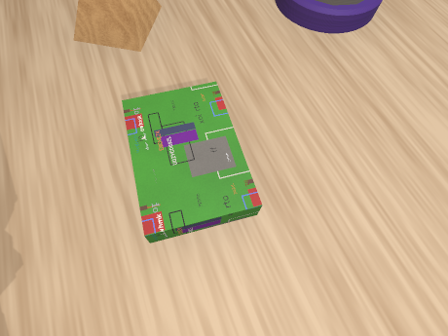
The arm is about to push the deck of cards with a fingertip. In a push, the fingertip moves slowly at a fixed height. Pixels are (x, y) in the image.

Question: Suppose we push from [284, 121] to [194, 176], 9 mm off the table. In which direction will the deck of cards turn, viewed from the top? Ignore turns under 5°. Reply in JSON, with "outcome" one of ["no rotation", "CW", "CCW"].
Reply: {"outcome": "CW"}
